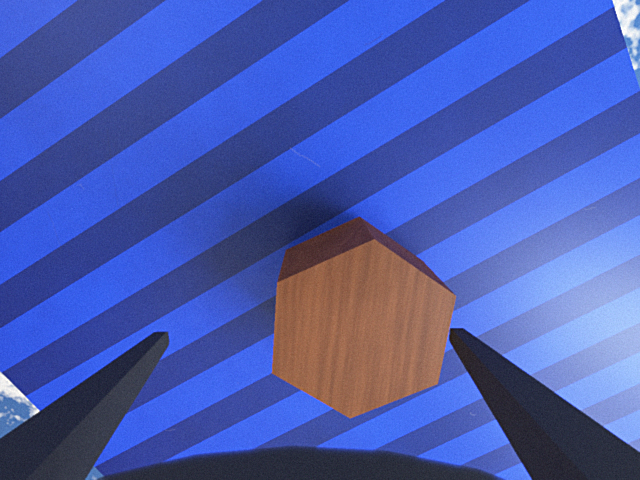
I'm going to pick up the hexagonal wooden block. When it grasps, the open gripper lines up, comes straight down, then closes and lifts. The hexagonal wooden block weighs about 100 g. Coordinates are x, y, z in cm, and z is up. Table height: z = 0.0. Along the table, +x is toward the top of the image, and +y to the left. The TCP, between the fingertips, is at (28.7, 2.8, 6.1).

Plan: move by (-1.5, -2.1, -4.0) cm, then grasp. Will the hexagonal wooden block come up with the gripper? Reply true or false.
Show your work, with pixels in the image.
Open fingertips: (255, 318) and (457, 316)
Their height above the table: 2.1 cm
Way in: clear.
The fingers overlap it by 2.1 cm from their tips.
Width at the pads: 6.8 cm
Once gripped, the pads press on it about 5° from head-on.
Weight: about 100 g
Center of mass: (355, 311), 0.3 cm horizontally from the middle of where it's gripped
The pads can hold that.
Answer: true

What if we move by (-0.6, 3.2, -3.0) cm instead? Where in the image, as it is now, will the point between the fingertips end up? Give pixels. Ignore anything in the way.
(233, 309)

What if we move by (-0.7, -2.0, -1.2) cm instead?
(364, 333)
